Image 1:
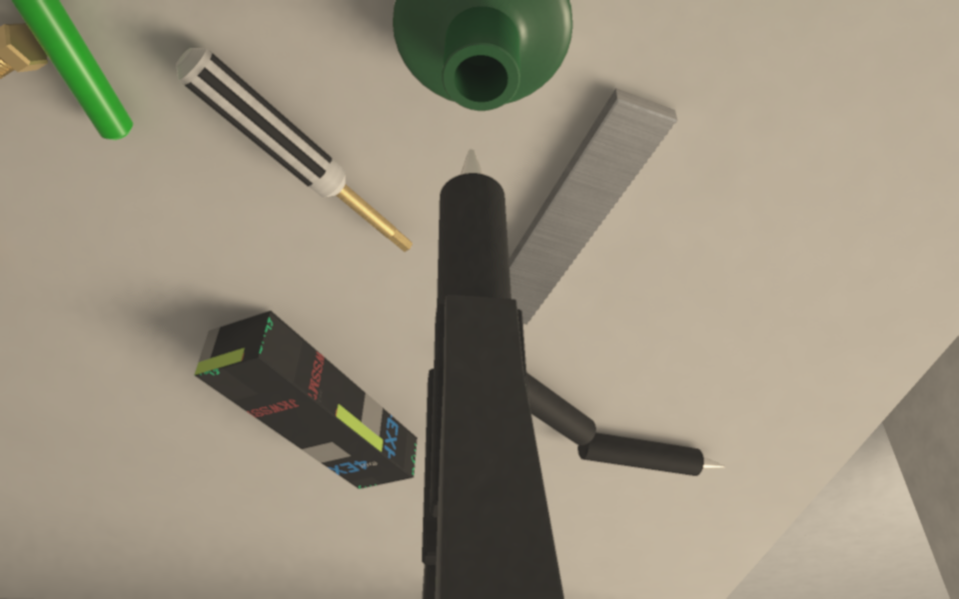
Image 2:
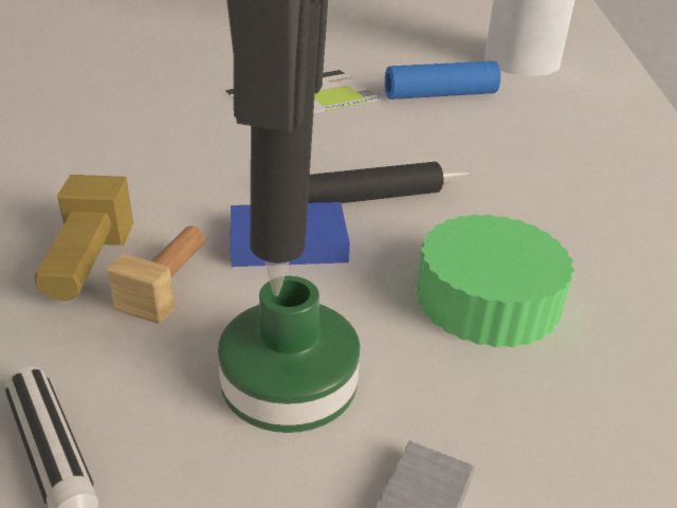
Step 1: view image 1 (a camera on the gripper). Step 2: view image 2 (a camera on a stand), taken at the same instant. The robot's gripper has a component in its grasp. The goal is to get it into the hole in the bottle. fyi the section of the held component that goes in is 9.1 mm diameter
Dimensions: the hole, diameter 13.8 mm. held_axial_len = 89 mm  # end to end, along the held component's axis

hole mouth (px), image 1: [481, 79]
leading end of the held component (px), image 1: [471, 151]
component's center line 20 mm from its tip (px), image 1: [472, 204]
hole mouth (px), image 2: [289, 293]
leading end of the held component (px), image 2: [275, 293]
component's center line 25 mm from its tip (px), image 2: [278, 225]
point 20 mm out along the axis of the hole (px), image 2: [289, 243]
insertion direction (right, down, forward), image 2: [-0.03, 0.81, 0.58]
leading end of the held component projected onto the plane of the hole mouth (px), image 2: [276, 321]
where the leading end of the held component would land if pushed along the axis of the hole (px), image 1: [472, 125]
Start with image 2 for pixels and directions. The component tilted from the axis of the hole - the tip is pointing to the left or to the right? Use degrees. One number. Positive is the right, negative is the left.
-2.3
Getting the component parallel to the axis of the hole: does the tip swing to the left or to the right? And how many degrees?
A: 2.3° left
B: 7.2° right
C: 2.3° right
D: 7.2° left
C
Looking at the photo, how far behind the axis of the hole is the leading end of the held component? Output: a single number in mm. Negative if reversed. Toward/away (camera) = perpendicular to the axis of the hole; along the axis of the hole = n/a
-13.8
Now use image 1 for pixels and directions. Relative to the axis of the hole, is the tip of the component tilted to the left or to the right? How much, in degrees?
2.2° left
